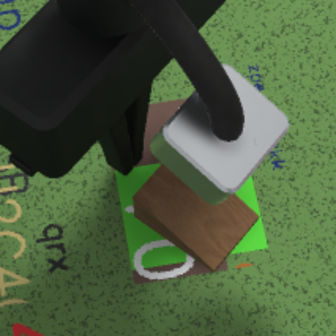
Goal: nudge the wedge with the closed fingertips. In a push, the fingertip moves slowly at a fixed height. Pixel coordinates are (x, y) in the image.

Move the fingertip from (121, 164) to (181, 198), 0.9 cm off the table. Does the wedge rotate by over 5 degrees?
No
